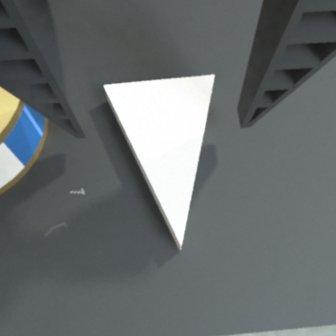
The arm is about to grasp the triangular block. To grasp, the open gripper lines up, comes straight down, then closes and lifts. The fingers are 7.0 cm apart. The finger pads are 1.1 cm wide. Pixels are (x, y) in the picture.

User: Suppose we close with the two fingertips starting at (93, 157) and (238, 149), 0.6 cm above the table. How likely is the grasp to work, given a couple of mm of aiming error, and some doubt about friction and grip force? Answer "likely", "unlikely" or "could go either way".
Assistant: likely
